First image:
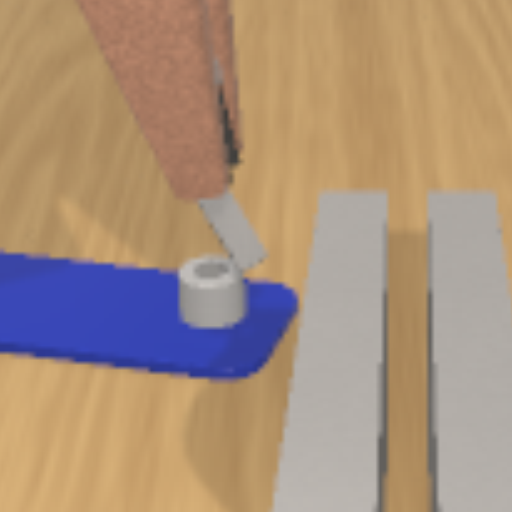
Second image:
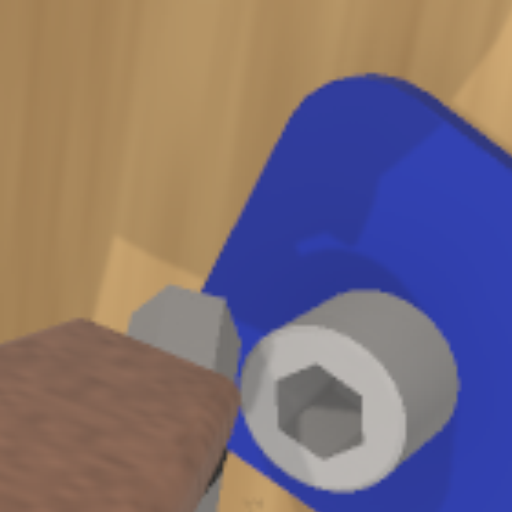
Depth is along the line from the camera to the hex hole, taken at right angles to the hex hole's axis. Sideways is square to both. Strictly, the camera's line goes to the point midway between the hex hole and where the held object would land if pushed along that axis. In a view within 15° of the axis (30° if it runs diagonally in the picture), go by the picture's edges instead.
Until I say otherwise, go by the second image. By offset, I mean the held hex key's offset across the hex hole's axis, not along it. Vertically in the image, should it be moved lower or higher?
Lower

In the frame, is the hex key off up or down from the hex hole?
up

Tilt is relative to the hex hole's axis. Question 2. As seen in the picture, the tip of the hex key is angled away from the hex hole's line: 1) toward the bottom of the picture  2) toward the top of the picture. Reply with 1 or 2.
2

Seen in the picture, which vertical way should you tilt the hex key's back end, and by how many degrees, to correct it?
Up, 24°

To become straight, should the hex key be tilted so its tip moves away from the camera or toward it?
It should be tilted so its tip moves toward the camera.

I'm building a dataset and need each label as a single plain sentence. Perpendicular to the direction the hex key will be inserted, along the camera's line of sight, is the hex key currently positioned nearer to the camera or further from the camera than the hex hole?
It is positioned further from the camera.

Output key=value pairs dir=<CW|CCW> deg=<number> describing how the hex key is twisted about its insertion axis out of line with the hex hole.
dir=CCW deg=9

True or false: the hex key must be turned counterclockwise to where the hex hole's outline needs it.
False

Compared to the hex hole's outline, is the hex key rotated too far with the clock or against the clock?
against
